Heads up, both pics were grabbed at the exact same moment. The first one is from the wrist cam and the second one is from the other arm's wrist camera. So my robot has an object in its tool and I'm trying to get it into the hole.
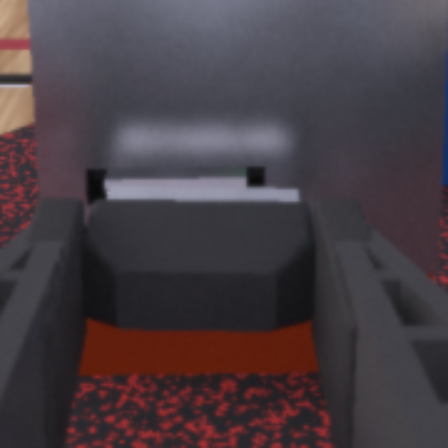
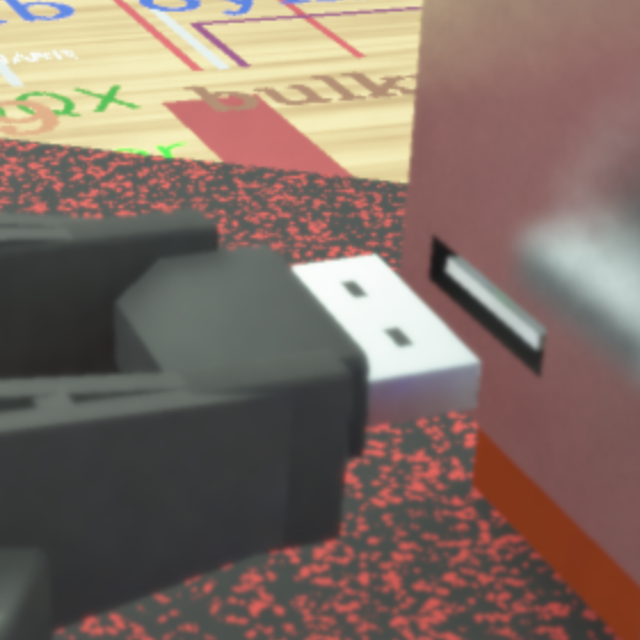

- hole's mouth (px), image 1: (175, 186)
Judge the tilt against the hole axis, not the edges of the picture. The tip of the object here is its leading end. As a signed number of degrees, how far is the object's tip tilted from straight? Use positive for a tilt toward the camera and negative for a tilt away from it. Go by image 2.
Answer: +2°
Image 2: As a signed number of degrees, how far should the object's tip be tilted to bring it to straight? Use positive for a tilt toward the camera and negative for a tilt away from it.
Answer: -2°
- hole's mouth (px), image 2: (484, 302)
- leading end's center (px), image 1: (203, 205)
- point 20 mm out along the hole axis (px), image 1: (171, 237)
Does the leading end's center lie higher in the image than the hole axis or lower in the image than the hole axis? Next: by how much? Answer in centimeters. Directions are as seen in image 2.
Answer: lower, 0.17 cm
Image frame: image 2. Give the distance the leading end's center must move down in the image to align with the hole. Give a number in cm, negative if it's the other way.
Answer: -0.17
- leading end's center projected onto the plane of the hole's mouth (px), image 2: (502, 317)
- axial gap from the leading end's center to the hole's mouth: 0.88 cm
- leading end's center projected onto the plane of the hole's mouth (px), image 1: (204, 184)
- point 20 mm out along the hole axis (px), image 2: (305, 327)
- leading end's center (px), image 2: (425, 328)
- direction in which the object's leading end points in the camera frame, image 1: [0.03, -0.32, 0.95]
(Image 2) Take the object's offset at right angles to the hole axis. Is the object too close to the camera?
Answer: Yes.
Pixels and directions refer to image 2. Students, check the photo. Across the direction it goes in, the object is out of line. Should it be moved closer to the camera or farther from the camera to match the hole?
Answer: Farther
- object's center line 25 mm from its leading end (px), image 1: (197, 285)
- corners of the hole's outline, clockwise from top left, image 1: (85, 169), (265, 166), (265, 203), (86, 205)
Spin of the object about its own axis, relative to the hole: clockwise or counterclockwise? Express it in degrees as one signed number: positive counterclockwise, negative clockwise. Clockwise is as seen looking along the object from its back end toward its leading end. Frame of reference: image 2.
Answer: -1
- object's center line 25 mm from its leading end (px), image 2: (185, 366)
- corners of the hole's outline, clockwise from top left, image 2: (432, 232), (546, 329), (540, 379), (428, 279)
